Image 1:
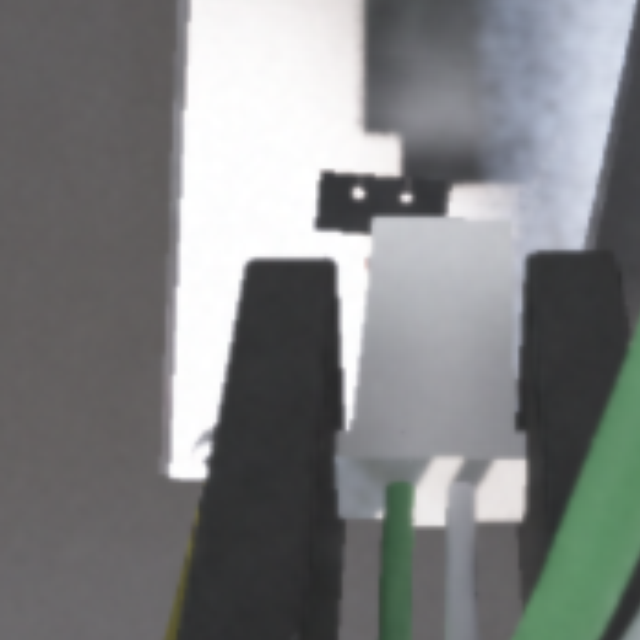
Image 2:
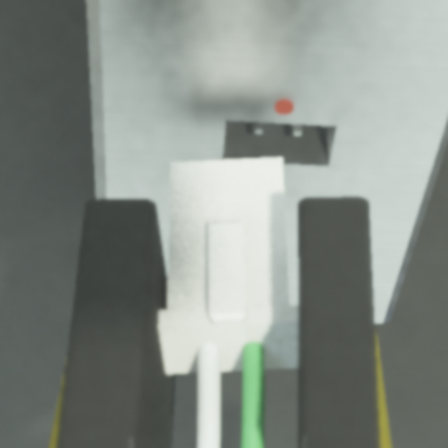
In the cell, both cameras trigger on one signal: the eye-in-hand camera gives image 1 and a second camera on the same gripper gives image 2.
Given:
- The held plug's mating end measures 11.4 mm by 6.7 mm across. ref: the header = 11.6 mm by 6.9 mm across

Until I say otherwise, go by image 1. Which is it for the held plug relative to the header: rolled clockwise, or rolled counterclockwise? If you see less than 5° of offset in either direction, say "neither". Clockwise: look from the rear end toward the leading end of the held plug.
counterclockwise

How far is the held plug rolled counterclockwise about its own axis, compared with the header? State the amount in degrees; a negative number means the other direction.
7

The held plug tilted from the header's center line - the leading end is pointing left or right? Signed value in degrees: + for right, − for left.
1

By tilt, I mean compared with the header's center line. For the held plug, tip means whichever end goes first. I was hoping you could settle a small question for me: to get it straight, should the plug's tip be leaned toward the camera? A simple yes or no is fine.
No

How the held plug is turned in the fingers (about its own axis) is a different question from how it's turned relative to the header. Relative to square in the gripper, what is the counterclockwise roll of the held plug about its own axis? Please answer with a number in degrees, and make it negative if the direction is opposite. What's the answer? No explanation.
0

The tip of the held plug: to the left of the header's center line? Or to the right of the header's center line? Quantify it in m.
right, 0.005 m

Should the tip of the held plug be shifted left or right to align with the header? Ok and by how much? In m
left, 0.005 m
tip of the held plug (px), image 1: (442, 243)
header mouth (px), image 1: (382, 206)
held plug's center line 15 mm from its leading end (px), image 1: (435, 402)
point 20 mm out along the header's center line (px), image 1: (366, 387)
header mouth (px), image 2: (278, 144)
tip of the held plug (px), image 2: (228, 181)
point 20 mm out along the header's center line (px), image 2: (281, 305)
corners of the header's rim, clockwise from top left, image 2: (225, 120), (337, 125), (328, 166), (222, 161)
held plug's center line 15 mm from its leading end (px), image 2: (230, 292)
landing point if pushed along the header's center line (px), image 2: (228, 145)
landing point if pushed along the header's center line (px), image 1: (443, 206)
